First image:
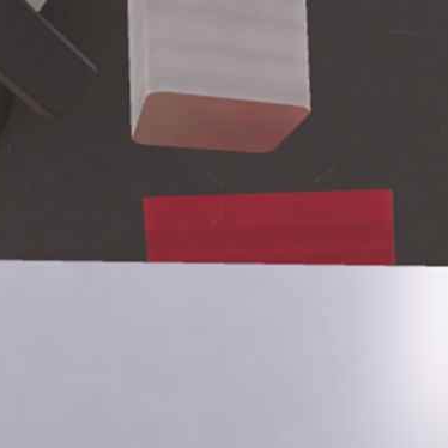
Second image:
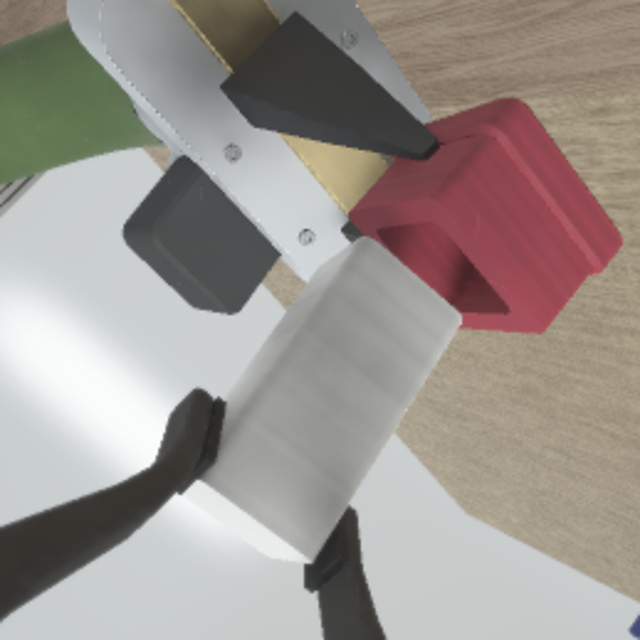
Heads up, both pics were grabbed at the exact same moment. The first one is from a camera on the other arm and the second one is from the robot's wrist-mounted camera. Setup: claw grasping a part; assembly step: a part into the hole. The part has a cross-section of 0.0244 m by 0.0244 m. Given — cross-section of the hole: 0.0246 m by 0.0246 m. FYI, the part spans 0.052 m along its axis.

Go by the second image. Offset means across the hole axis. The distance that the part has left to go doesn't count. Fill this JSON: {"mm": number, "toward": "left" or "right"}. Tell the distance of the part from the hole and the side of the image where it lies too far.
{"mm": 5.0, "toward": "left"}
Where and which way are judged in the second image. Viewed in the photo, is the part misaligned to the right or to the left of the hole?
Left
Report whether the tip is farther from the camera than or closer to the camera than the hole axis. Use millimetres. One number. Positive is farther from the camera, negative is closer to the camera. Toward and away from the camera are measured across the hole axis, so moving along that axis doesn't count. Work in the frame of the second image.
-3.6
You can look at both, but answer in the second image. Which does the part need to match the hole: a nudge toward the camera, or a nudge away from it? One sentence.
It needs a nudge away from the camera.
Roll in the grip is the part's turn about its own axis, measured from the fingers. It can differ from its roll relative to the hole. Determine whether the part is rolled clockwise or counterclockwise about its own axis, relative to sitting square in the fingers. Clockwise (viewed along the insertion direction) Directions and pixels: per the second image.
counterclockwise
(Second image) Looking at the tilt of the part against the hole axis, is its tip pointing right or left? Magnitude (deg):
6° left
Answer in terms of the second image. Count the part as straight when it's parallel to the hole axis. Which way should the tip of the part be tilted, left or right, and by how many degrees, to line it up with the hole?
Right, 6 degrees
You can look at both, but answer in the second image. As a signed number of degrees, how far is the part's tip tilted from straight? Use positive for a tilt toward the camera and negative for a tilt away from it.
-8°
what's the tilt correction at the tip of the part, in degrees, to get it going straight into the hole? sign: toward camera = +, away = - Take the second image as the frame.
+8°
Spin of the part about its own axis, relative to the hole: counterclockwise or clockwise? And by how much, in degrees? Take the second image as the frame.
10° counterclockwise
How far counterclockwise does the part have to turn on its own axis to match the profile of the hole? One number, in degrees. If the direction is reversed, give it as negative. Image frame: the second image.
-10
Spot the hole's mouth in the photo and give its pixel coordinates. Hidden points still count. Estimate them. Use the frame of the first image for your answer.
(260, 200)
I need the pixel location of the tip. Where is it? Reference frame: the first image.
(217, 126)
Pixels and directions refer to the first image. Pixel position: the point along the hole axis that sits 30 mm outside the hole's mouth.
(248, 7)
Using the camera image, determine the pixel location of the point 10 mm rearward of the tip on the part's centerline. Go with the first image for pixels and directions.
(215, 65)
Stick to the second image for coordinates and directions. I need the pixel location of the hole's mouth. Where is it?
(440, 270)
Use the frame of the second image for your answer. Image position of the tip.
(387, 293)
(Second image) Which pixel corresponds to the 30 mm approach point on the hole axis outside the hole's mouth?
(345, 384)
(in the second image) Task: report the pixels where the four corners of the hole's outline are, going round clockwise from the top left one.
(372, 229), (436, 220), (515, 314), (444, 311)
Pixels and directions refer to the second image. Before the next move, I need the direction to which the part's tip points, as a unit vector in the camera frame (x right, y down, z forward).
[0.52, -0.78, 0.34]
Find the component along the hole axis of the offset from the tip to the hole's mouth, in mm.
12.1
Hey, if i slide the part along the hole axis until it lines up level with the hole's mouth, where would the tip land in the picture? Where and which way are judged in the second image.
(425, 248)
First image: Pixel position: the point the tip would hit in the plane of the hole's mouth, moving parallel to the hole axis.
(222, 202)
